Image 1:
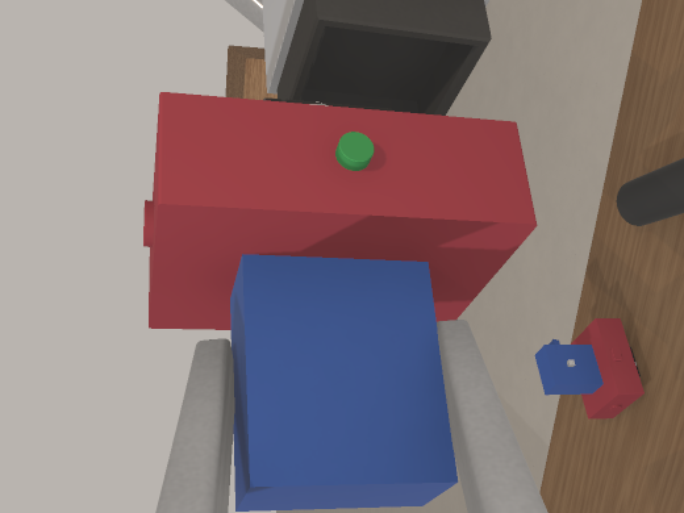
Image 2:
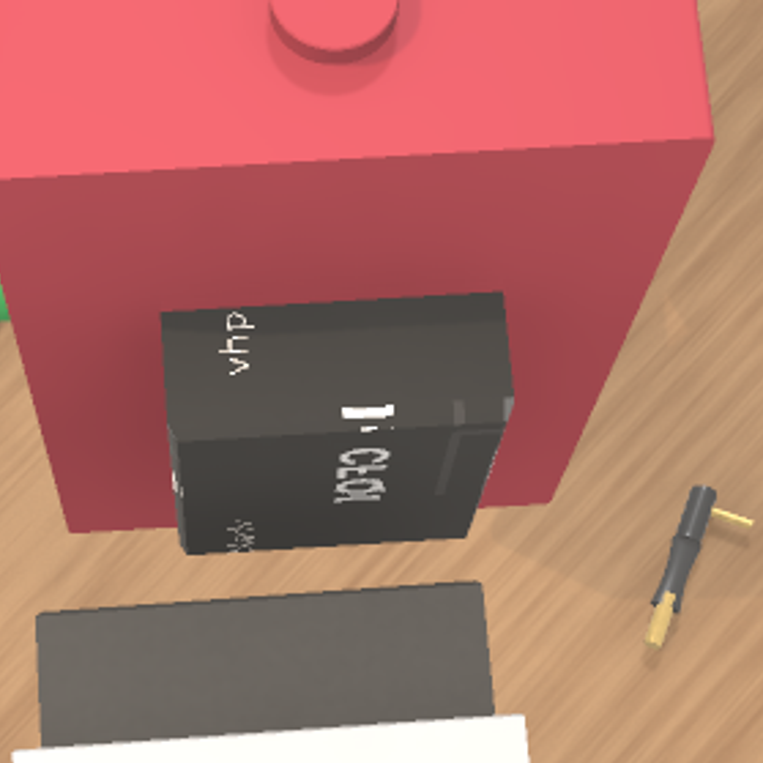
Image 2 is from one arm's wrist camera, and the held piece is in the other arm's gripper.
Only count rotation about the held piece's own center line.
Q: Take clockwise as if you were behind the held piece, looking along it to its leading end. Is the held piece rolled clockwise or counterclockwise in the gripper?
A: Clockwise
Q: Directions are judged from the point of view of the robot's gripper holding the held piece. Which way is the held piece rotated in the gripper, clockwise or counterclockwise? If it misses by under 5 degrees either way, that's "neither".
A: Clockwise
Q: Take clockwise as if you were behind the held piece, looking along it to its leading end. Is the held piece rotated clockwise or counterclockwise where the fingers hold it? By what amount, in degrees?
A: Clockwise, 15 degrees
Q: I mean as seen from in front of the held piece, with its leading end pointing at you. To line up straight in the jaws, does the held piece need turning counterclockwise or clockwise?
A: Clockwise
